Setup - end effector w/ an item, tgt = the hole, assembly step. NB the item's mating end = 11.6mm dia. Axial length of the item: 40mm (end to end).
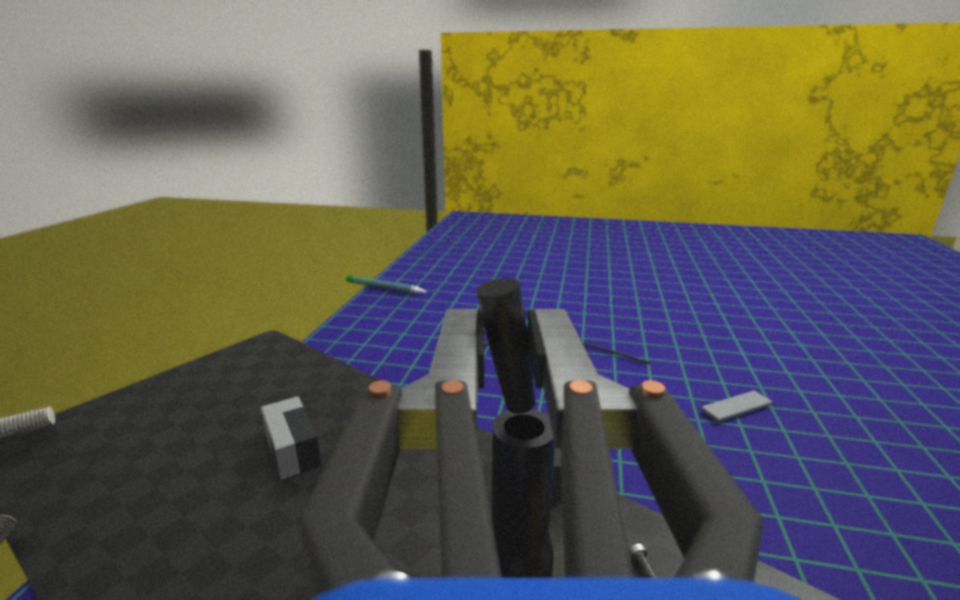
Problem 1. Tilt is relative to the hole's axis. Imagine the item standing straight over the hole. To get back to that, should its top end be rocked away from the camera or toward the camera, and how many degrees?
Away from the camera, 1.7 degrees.
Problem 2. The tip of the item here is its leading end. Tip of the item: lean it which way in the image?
Left
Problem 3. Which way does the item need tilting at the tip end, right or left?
Left
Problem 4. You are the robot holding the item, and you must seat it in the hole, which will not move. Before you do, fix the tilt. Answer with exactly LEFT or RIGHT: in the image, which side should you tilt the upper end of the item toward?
RIGHT
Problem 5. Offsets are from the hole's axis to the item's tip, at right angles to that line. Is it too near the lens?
No
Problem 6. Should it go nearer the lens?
Yes
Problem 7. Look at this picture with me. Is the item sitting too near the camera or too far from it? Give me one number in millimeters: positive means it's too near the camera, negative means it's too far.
-4 mm
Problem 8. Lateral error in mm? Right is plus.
-1 mm
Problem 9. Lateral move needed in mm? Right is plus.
1 mm
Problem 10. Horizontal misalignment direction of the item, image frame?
left
